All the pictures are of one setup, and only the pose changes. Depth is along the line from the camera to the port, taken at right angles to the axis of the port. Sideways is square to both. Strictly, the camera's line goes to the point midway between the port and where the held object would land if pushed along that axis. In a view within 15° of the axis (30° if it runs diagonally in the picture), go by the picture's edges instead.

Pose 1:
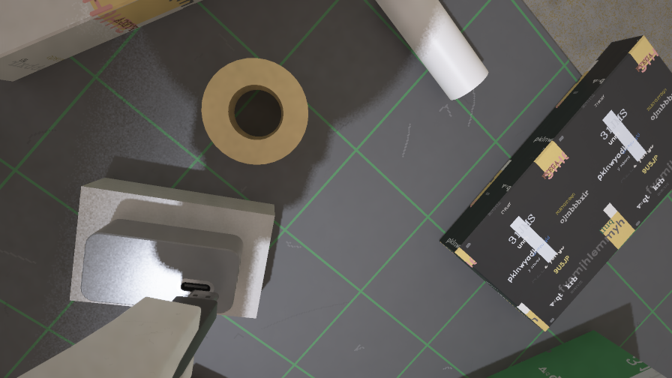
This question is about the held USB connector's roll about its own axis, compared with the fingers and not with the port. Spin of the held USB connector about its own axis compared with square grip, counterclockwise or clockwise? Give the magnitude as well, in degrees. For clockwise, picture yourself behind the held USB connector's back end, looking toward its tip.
5 degrees counterclockwise
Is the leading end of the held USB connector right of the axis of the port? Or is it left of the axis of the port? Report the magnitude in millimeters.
3.4 mm right
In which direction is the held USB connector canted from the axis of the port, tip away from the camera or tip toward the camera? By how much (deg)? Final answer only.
5 degrees toward
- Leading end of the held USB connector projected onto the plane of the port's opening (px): [206, 291]

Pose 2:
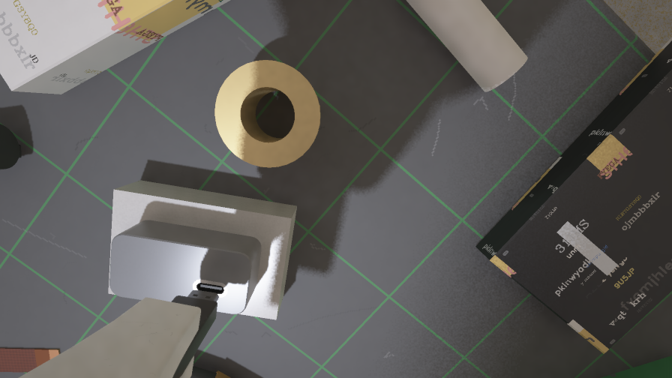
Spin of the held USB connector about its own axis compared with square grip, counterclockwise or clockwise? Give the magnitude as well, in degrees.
2 degrees counterclockwise
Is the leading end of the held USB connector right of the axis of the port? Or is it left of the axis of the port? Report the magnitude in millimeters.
0.1 mm left
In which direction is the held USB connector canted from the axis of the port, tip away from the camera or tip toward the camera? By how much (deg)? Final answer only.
0 degrees
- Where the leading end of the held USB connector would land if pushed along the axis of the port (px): [210, 288]
